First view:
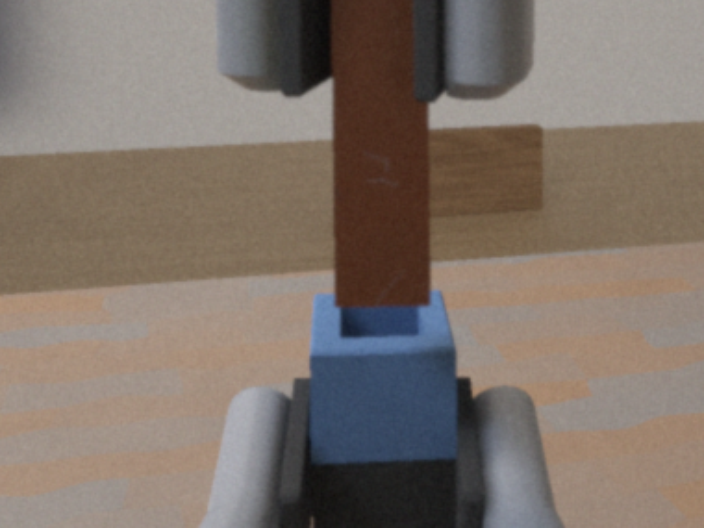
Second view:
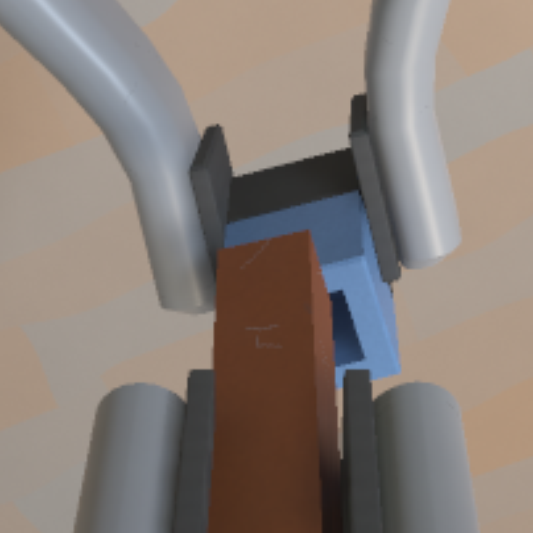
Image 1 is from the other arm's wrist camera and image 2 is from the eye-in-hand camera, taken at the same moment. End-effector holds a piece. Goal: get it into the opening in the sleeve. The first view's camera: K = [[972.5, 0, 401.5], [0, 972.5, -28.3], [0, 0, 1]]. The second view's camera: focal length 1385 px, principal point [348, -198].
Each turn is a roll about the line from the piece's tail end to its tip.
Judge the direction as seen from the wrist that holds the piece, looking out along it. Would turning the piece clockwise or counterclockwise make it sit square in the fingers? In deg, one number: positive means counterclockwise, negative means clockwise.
-15
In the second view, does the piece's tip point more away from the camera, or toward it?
Away
